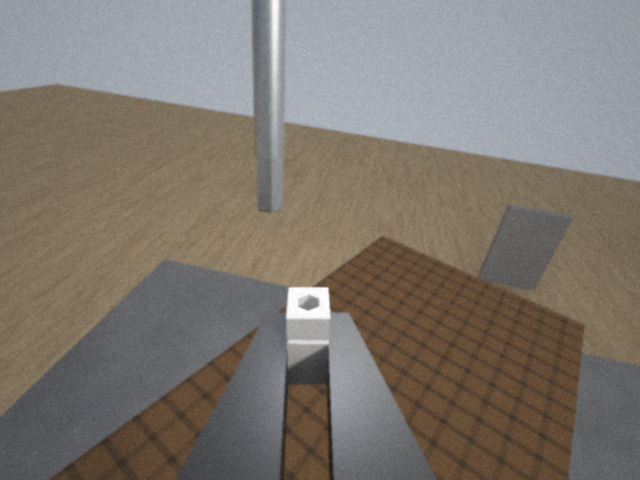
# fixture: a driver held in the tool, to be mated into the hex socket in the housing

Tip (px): (269, 208)
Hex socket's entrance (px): (308, 301)
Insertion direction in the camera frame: [-0.01, 0.87, 0.50]
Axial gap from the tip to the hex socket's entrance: 26.5 mm
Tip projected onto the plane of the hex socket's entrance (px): (274, 314)
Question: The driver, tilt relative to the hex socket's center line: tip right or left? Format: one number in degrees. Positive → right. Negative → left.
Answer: -2
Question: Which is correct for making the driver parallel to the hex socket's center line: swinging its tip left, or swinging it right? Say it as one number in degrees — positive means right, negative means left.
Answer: 2
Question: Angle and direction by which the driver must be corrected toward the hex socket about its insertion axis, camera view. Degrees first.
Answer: 14° clockwise
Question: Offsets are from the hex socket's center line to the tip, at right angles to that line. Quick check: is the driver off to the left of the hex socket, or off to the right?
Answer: It's off to the left.
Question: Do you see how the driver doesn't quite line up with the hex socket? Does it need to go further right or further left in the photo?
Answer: It needs to go further right.
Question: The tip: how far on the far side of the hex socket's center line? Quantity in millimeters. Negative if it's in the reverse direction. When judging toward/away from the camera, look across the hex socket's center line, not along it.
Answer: -4.3
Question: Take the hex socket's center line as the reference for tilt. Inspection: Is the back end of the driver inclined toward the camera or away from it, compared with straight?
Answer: The back end is inclined 4° away from the camera.
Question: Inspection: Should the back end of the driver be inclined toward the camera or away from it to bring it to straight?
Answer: The back end should be inclined 4° toward the camera.
